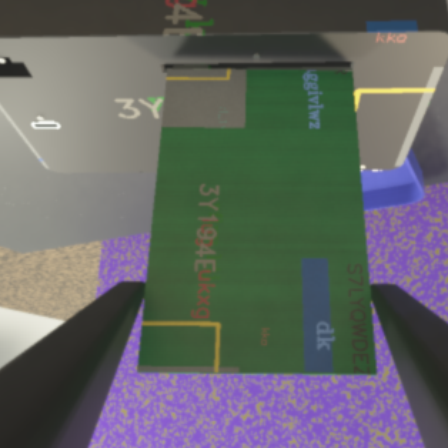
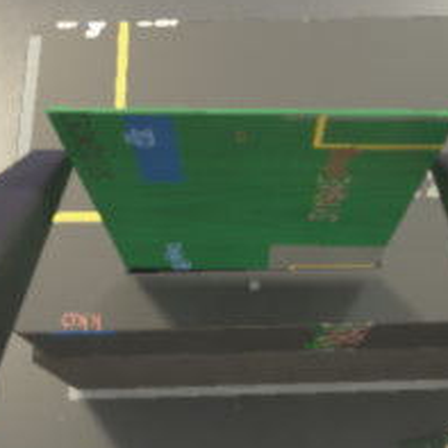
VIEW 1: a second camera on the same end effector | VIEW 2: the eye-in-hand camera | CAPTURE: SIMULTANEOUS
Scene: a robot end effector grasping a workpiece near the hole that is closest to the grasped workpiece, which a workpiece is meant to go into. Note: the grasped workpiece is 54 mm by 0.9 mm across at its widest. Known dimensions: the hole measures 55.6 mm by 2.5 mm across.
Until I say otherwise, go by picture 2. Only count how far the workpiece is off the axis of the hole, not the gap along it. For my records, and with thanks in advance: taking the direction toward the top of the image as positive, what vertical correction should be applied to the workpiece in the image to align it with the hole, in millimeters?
+1.2 mm
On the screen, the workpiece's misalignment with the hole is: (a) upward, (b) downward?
(b) downward
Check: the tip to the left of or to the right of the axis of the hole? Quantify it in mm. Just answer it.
Left, 0.9 mm
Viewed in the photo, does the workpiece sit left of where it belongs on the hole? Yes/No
Yes
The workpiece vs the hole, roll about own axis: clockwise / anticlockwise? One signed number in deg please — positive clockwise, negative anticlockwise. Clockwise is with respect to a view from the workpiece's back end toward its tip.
2
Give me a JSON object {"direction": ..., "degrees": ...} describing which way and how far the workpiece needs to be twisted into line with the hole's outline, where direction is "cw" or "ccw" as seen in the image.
{"direction": "ccw", "degrees": 2}
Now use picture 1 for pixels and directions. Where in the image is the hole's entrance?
(257, 67)
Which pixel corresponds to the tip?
(260, 70)
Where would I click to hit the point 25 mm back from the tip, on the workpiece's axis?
(259, 143)
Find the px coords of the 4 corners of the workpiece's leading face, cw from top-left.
(172, 68), (348, 70), (347, 72), (172, 70)
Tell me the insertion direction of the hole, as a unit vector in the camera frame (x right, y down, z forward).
[0.01, -0.91, 0.42]
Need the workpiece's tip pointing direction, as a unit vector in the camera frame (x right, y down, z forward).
[0.01, -0.91, 0.42]
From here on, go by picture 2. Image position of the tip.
(249, 267)
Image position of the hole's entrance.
(253, 264)
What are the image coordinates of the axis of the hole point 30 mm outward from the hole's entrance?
(254, 226)
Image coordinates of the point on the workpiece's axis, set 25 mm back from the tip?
(250, 236)
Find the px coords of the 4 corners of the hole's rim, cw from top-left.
(128, 262), (378, 255), (379, 266), (127, 273)
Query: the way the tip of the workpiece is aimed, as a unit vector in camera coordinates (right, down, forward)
[-0.01, 0.47, 0.88]
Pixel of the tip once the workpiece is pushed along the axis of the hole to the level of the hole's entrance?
(249, 269)
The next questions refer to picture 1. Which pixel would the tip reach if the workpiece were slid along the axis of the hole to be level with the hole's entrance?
(260, 64)
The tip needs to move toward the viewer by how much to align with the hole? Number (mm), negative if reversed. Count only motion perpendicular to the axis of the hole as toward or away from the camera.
-1.2
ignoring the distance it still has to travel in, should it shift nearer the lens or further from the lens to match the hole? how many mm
further from the lens, 1.2 mm
